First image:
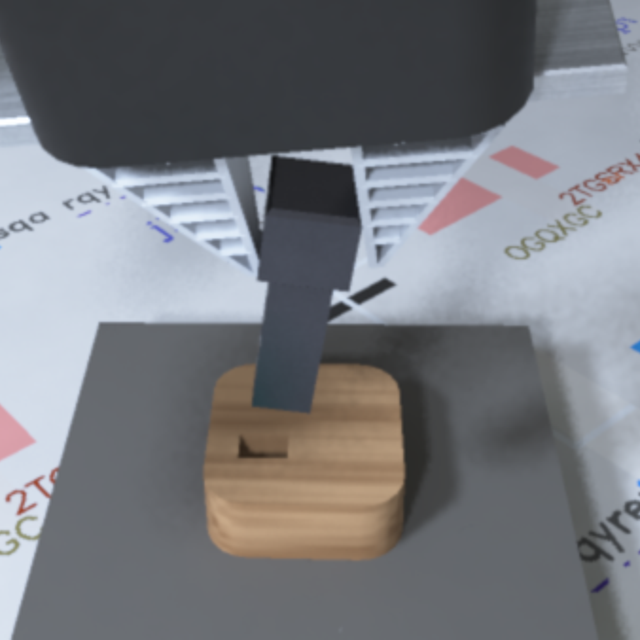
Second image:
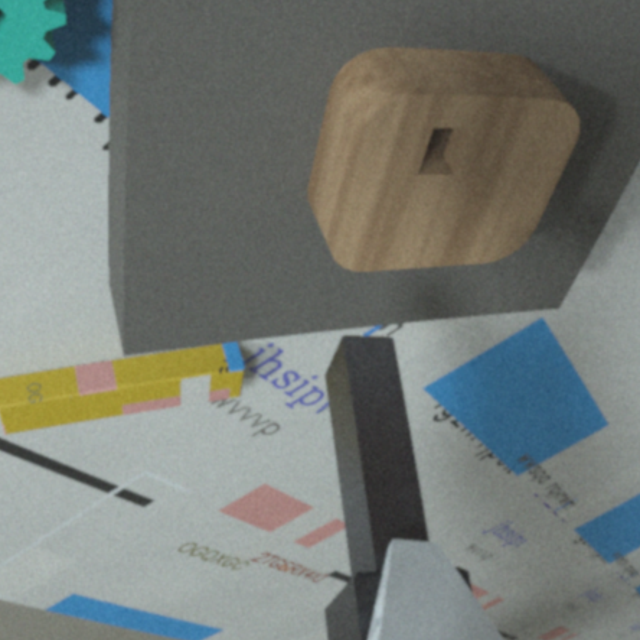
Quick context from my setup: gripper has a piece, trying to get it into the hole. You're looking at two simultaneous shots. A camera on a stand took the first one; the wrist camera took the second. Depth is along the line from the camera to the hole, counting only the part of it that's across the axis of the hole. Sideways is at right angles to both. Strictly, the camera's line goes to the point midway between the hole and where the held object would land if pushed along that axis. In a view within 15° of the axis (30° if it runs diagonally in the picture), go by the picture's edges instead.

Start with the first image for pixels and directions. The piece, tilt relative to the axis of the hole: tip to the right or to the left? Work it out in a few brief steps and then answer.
Tip at (281, 396)
50 mm back along its center line: (311, 212)
If it were straight, that would be at (274, 185)
The difference has a component of 35.2 px to the right
At about 5.52 px/mm, that's 35.2 / 5.52 = 6.4 mm
Its tail end leans asin(6.4 / 50) = 7° that way, so its tip points to the left
Answer: Left
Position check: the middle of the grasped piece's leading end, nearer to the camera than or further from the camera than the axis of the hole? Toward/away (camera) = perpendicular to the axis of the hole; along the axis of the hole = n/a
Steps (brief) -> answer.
The first image: tip at (281, 396), hole at (263, 445)
The second image: tip at (357, 353), hole at (444, 151)
Let g be the gap along the axis, d the offset away from the first image's camera, and s the offset to the right in the first image
s ≈ 4.4 mm
In the first image it looks 9.8 mm out along the axis: 0.74 g + 0.67 d - 0.01 s = 9.8
In the second image it looks -29.0 mm across the axis (right is positive): 0.8 d - 0.6 s = -29.0
Solving: g = 43.1 mm, d = -32.9 mm
Answer: Nearer
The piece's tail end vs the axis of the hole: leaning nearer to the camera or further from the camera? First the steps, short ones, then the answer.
If it were straight, the piece would be seen about 50° from end-on
It's seen about 41° from end-on
Its tail end leans 50 - 41 = 9° nearer to the camera, so its tip points further from the camera
Answer: Nearer
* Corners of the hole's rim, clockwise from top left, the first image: (240, 433), (288, 434), (287, 458), (237, 457)
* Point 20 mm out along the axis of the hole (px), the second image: (485, 217)
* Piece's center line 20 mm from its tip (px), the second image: (375, 466)
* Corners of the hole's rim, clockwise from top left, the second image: (433, 127), (471, 128), (454, 174), (417, 175)
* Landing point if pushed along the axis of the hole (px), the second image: (285, 183)
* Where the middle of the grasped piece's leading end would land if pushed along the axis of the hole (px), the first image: (286, 547)
